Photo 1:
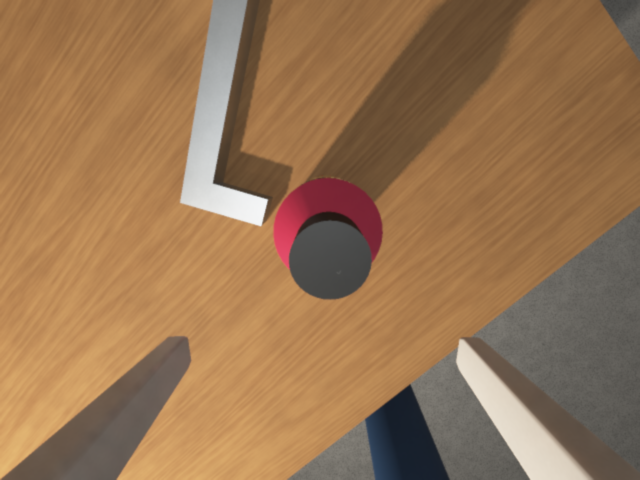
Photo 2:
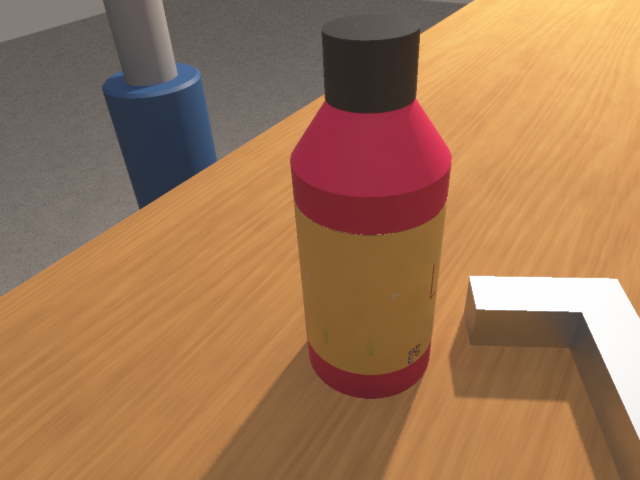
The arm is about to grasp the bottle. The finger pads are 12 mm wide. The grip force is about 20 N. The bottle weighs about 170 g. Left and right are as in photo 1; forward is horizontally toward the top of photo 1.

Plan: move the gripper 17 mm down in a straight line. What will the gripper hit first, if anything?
Nothing
